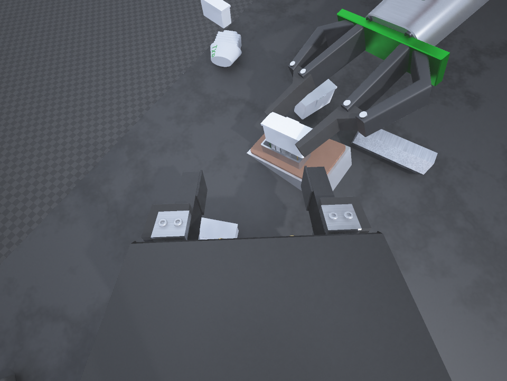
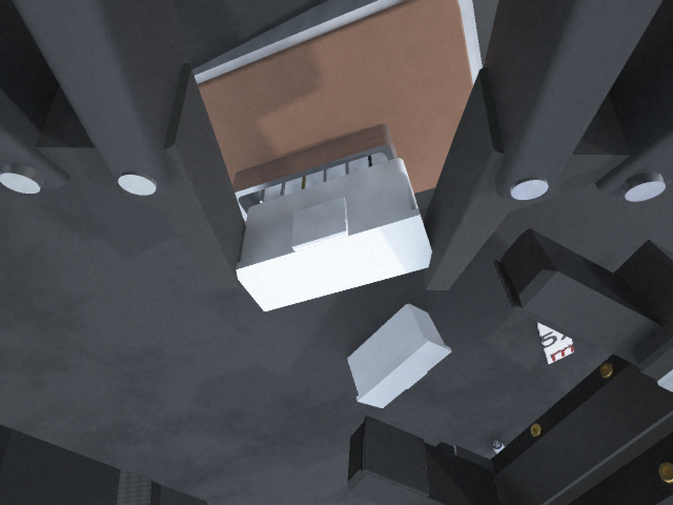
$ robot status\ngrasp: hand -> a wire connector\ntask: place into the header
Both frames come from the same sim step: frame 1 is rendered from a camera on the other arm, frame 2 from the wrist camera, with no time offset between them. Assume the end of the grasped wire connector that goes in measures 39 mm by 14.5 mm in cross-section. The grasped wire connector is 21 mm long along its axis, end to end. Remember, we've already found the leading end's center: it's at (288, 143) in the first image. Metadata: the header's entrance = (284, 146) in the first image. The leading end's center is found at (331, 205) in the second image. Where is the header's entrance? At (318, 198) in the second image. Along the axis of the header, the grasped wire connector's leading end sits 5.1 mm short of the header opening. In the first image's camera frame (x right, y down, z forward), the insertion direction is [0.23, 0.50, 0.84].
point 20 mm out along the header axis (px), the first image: (282, 130)
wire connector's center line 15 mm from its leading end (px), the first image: (287, 131)
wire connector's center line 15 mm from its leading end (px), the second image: (333, 248)
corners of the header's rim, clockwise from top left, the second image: (235, 197), (384, 150), (401, 198), (263, 237)
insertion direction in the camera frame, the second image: [0.01, -0.72, 0.70]
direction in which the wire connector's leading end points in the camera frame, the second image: [-0.03, -0.71, 0.71]
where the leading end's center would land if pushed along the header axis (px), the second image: (332, 192)
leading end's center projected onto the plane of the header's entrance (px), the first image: (288, 147)
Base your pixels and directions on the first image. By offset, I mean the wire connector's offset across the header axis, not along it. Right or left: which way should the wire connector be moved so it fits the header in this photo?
left
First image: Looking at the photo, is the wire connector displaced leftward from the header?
No
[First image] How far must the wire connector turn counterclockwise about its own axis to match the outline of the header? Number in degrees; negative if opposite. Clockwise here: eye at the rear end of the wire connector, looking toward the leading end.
0
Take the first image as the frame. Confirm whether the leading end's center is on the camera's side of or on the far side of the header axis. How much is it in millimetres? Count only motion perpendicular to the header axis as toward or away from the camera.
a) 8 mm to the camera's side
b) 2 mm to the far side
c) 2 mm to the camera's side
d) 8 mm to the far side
c
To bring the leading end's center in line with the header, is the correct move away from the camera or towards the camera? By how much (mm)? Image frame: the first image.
2 mm away
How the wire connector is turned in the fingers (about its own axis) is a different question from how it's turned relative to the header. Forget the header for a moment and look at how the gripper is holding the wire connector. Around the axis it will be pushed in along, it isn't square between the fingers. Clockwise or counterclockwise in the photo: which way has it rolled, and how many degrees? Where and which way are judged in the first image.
counterclockwise, 22 degrees
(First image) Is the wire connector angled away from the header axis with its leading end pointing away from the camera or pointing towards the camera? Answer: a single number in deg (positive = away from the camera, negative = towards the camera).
2
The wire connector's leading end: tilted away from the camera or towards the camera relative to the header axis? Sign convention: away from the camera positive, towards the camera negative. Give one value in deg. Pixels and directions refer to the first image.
2
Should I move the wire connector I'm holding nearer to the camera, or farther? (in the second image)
I should move it farther.
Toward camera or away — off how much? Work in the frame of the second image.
2 mm toward the camera.
